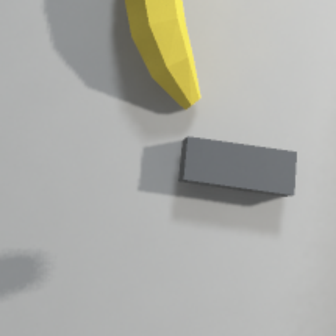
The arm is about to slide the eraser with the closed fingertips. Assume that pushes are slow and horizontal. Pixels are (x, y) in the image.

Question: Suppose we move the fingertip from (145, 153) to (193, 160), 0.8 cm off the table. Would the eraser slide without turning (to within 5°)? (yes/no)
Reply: yes
